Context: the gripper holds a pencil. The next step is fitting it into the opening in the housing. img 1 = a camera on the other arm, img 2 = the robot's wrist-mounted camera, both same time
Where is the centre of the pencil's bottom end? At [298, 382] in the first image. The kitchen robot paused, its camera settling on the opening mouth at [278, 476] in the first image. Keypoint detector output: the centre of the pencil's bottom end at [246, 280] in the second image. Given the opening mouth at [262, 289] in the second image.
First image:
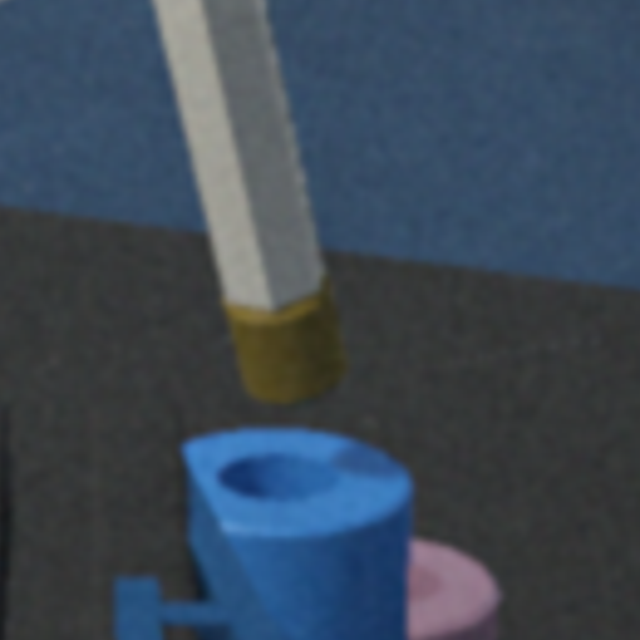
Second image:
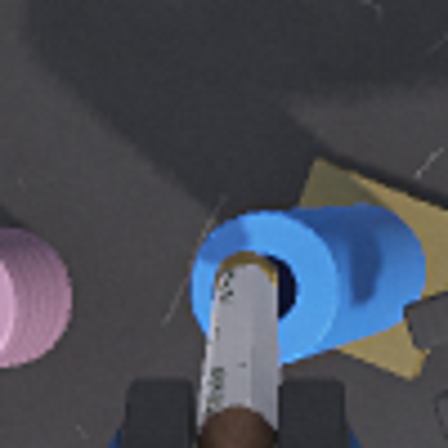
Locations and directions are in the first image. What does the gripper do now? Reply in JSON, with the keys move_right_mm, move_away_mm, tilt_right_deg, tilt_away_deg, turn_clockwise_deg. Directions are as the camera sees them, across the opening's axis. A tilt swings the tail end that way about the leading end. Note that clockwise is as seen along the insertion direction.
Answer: {"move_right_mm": -1.4, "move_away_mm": 0.5, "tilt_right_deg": 11, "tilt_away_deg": 14, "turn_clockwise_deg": 0}
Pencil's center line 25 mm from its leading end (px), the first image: [229, 82]
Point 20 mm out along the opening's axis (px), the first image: [280, 214]
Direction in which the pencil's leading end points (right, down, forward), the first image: [0.22, 0.88, 0.42]
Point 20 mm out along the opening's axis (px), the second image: [213, 298]
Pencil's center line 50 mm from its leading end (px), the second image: [240, 375]
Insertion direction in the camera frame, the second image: [0.28, 0.04, 0.96]
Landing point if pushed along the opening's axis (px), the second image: [263, 277]
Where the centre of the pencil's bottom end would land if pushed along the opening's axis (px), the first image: [297, 479]
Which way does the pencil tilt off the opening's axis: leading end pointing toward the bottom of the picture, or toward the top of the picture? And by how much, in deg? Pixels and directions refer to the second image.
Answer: Up, 11 degrees
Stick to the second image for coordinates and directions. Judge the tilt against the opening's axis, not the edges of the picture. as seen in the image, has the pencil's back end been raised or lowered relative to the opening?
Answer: it's been lowered.
